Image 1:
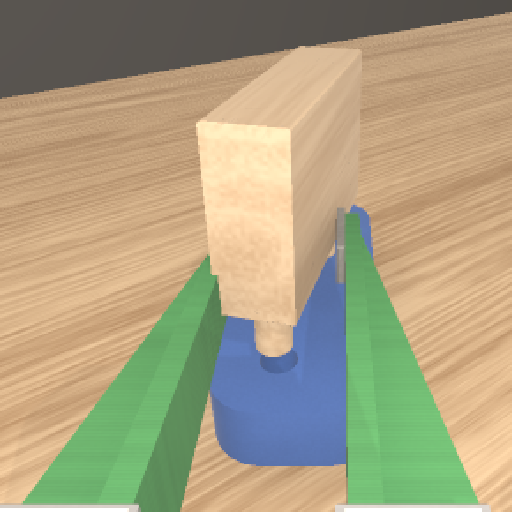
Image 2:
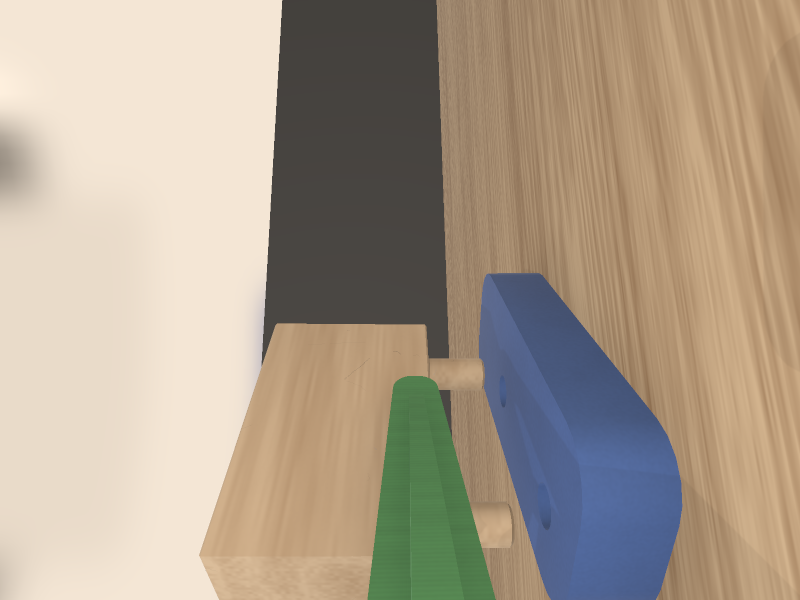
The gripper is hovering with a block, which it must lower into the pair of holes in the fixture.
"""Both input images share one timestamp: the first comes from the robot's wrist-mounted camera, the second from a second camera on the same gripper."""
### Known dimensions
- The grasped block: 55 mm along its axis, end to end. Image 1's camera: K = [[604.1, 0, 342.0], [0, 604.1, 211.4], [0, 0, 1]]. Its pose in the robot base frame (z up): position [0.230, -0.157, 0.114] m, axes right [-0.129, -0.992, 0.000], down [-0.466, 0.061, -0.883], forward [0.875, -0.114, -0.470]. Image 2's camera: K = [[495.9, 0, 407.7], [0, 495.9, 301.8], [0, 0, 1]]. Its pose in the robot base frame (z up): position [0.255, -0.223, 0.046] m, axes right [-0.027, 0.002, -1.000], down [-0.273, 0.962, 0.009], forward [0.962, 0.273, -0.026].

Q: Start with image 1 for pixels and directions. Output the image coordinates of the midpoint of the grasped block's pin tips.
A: (300, 293)
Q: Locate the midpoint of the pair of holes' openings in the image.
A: (286, 306)
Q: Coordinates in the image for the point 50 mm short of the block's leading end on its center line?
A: (296, 100)
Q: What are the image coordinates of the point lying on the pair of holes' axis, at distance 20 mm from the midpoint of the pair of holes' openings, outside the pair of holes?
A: (282, 241)
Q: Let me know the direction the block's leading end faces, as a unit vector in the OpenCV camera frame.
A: [-0.01, 0.89, 0.46]
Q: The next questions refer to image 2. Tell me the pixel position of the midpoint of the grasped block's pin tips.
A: (494, 438)
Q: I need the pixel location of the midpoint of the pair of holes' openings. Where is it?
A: (520, 439)
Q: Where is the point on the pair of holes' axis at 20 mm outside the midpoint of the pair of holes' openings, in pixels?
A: (437, 440)
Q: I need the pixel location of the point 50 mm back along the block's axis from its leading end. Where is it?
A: (273, 437)
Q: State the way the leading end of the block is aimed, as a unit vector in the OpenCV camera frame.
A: [1.00, 0.01, 0.02]
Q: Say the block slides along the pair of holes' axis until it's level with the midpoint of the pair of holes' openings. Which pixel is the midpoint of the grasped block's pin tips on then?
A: (526, 437)
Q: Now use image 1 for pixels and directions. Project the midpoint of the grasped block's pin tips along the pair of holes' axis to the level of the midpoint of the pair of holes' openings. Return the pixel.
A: (301, 317)
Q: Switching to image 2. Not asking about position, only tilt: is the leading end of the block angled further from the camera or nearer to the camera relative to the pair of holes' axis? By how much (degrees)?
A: 0 deg
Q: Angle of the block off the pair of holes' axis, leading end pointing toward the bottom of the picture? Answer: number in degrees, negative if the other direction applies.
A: 1
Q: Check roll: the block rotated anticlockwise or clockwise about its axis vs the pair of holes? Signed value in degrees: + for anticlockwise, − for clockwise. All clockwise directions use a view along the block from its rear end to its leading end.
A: -13
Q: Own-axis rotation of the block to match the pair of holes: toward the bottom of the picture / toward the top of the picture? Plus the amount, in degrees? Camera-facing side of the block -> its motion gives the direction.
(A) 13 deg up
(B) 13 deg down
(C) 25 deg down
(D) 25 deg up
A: A
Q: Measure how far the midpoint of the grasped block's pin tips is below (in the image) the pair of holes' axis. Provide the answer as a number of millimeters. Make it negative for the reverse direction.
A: 0
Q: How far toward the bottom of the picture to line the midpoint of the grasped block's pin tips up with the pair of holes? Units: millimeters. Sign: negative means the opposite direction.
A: 0
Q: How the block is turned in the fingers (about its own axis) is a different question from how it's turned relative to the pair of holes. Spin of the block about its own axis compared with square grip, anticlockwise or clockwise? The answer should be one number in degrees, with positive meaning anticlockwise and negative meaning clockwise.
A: -13
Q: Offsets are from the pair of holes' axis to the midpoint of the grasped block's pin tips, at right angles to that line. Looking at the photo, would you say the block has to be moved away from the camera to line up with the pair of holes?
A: Yes
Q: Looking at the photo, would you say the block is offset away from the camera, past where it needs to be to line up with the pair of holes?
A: No
